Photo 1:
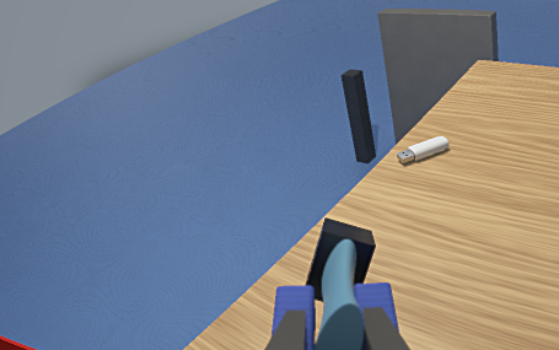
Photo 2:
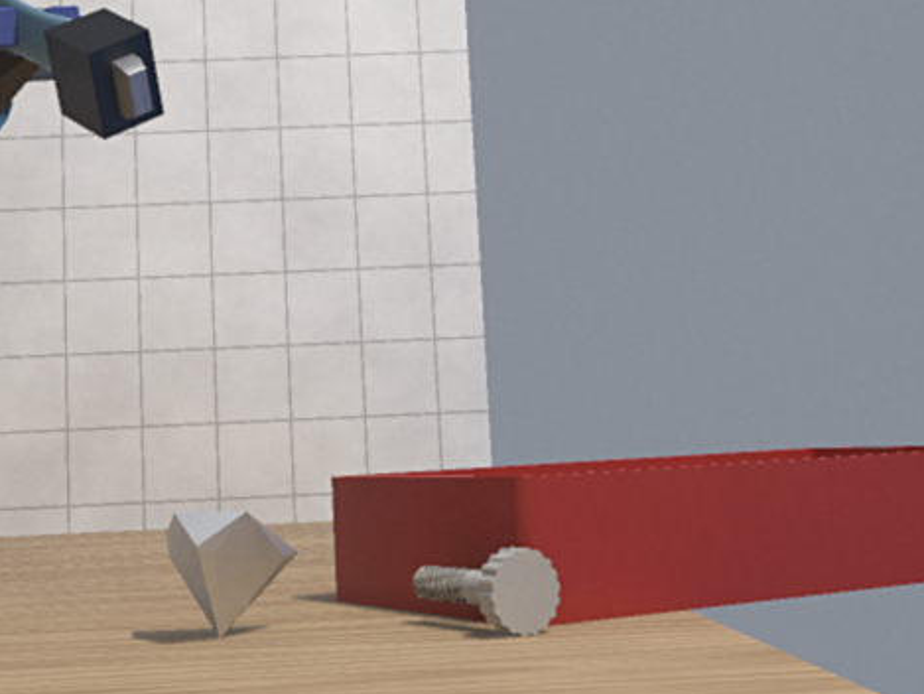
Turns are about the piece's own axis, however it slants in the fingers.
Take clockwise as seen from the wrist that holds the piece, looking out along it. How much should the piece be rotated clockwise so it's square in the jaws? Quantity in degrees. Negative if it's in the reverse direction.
-18
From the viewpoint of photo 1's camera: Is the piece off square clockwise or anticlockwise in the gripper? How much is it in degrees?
Clockwise, 18 deg
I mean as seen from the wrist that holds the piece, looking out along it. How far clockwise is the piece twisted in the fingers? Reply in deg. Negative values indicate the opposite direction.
18
